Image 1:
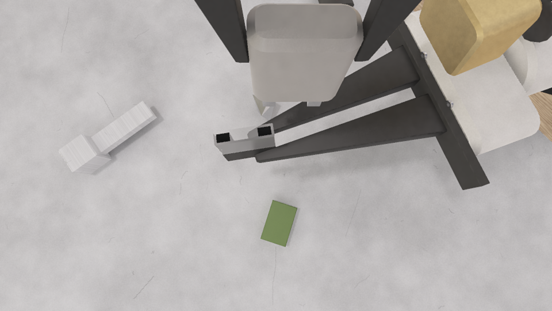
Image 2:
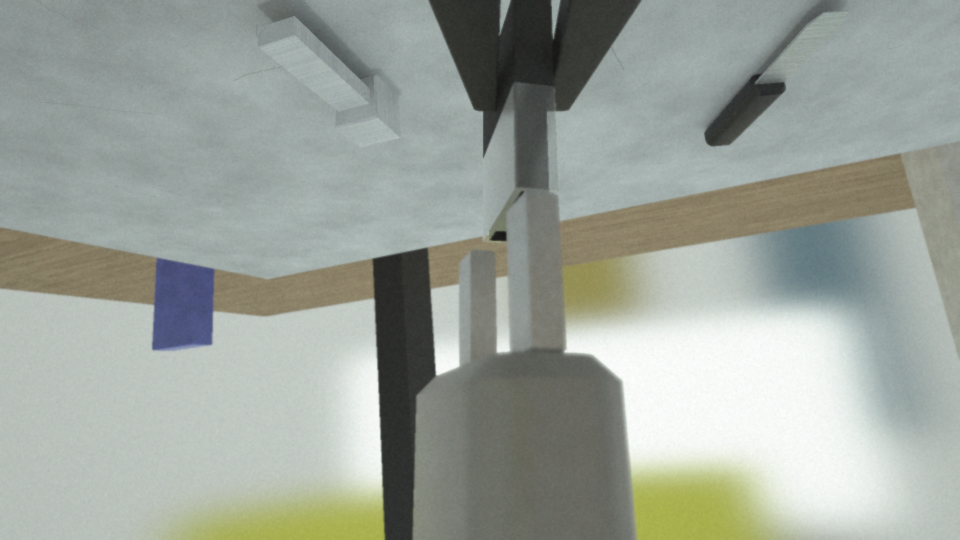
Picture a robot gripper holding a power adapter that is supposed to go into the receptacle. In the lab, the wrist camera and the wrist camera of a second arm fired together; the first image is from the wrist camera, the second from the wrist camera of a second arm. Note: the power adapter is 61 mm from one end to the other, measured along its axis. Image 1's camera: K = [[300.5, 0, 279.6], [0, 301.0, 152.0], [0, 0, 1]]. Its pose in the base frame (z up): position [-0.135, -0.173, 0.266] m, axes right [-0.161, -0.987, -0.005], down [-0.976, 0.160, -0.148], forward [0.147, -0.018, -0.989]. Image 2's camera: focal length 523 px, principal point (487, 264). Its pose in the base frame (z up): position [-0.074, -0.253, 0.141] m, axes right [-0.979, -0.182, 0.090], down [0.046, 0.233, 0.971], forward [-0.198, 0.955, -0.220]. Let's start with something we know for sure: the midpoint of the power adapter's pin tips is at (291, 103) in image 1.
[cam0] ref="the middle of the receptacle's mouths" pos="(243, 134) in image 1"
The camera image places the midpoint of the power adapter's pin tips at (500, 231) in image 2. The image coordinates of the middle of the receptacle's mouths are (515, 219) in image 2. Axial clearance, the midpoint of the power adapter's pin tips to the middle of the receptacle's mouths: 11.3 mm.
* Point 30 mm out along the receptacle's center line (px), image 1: (234, 113)
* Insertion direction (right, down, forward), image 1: [0.01, 0.24, 0.97]
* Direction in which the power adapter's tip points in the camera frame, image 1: [-0.04, 0.24, 0.97]
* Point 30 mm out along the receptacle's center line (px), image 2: (517, 377)
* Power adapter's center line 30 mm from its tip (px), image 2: (505, 462)
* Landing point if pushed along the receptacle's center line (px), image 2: (499, 156)
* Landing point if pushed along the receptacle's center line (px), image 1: (290, 111)

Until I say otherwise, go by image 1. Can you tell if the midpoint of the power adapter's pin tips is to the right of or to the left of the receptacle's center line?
Right

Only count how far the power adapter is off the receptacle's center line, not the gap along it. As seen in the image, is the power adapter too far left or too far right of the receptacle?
Too far right

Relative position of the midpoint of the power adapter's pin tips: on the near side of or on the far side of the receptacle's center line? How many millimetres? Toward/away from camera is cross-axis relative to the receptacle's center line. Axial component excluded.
Far side, 8.7 mm

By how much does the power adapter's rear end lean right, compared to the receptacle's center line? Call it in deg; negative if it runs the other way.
3

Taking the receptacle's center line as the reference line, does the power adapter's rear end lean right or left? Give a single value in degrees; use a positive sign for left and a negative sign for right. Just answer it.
-3

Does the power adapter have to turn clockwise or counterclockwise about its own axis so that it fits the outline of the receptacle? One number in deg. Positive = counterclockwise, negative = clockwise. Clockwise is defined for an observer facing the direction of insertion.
8

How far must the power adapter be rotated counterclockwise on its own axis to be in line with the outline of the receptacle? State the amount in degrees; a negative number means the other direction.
8

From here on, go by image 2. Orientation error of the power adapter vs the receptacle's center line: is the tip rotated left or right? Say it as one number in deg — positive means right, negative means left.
-1

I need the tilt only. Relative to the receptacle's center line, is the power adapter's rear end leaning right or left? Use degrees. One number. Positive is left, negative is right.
-1
